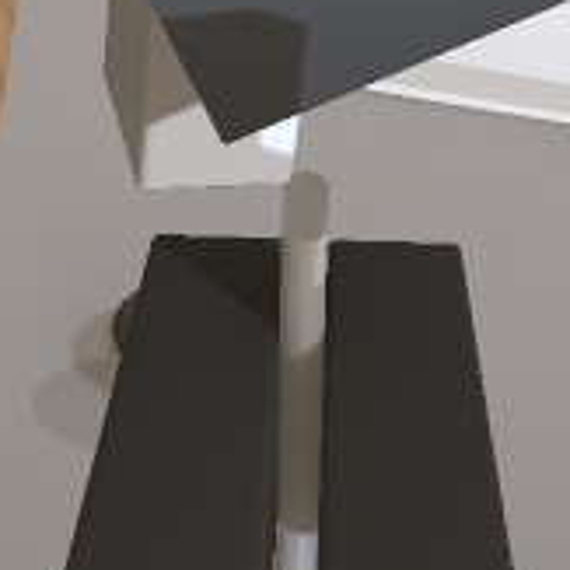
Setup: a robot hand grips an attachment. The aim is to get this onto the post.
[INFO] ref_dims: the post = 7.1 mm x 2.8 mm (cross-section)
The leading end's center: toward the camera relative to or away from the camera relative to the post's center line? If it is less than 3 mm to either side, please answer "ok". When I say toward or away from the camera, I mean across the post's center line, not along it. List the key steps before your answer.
Leading end at (193, 126), post at (305, 205)
Gap along the axis ≈ 2.9 mm
Pushed straight on, it lands at (194, 165)
Its miss has a component of 40.7 px away from the camera
Scale that way ≈ 9.68 px/mm
Offset = 40.7 / 9.68 = 4.2 mm
Final answer: away
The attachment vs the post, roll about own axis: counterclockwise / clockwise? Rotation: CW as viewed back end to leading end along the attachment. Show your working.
Across its leading end, its midline runs from (118, 129) to (267, 124)
Matched to the post, that would run from (118, 118) to (268, 135)
So it's rolled about 16° counterclockwise
Final answer: counterclockwise
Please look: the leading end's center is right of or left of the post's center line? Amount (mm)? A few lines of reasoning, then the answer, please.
Leading end at (193, 126), post at (305, 205)
Gap along the axis ≈ 2.9 mm
Pushed straight on, it lands at (194, 165)
Its miss has a component of 111.1 px left
Scale that way ≈ 16.21 px/mm
Offset = 111.1 / 16.21 = 6.9 mm
Final answer: 6.9 mm left
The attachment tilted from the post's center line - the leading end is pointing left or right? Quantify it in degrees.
6° left
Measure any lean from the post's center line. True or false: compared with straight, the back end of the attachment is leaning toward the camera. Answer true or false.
false
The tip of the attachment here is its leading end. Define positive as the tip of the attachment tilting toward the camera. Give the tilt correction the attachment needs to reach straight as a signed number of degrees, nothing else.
-2
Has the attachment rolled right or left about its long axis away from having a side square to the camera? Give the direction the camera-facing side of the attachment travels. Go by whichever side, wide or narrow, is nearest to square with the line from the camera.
right
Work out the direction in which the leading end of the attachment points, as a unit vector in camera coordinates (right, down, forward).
[-0.12, 0.86, 0.50]
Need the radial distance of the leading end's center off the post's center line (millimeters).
8.0
